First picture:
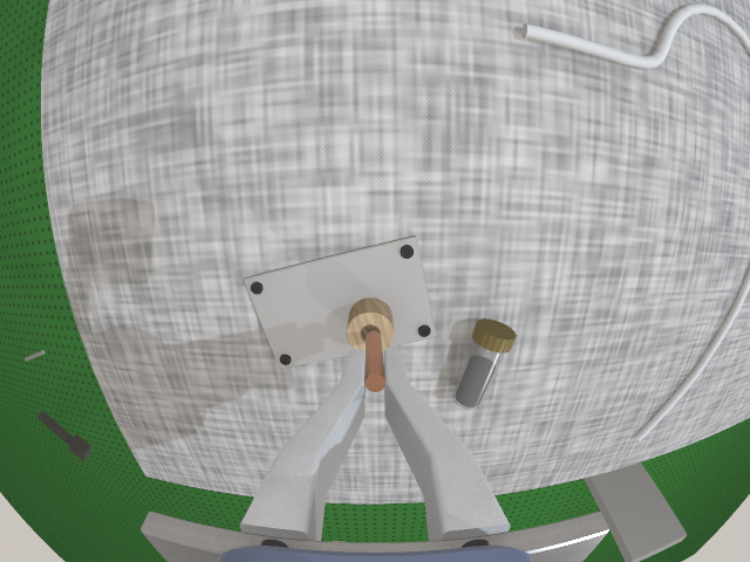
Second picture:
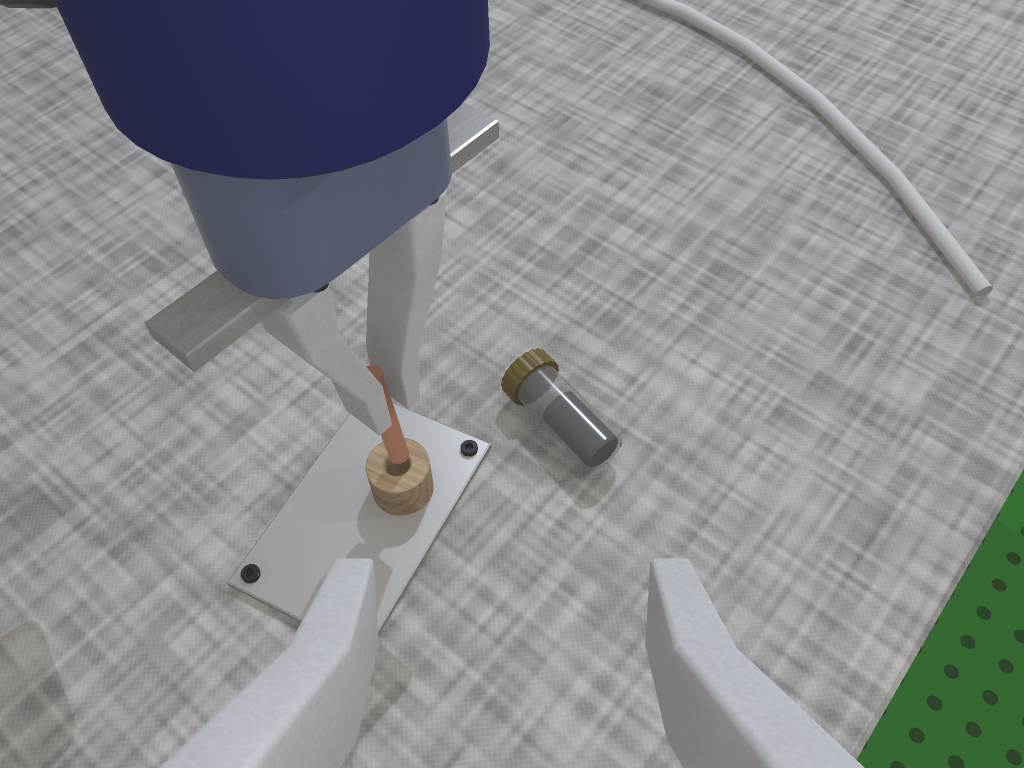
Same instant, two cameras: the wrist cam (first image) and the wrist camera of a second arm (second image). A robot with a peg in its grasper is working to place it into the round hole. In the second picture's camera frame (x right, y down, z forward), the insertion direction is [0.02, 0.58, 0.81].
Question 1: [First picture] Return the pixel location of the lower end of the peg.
(373, 338)
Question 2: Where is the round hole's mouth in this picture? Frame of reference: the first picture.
(370, 334)
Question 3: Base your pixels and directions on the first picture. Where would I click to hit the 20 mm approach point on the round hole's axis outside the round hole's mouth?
(369, 360)
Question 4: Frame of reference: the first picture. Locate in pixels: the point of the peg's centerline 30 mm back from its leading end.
(374, 370)
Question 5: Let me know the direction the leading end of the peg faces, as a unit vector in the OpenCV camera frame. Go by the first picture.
[-0.02, -0.22, 0.98]
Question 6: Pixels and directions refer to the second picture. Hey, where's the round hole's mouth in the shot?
(397, 463)
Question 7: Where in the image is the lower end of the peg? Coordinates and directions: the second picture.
(399, 455)
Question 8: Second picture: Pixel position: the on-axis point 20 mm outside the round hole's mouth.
(389, 429)
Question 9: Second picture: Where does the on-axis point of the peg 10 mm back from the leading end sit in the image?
(392, 435)
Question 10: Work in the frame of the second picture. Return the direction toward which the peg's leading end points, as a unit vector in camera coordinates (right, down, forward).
[0.11, 0.66, 0.74]
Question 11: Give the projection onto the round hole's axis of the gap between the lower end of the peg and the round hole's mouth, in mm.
3 mm
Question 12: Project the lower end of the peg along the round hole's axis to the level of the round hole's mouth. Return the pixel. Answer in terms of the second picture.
(400, 460)
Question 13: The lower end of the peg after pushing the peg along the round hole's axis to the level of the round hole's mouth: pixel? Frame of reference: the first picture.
(373, 334)
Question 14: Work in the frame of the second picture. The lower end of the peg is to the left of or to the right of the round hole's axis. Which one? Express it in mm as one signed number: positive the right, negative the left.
1
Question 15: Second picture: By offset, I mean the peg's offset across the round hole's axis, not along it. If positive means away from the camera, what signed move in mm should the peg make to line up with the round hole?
-1 mm
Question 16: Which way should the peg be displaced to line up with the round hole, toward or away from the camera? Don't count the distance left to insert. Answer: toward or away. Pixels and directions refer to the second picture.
toward
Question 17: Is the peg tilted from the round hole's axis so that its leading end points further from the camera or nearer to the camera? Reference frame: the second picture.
nearer
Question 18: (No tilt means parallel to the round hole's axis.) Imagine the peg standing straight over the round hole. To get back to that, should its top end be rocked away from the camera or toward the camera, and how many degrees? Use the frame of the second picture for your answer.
Toward the camera, 7 degrees.
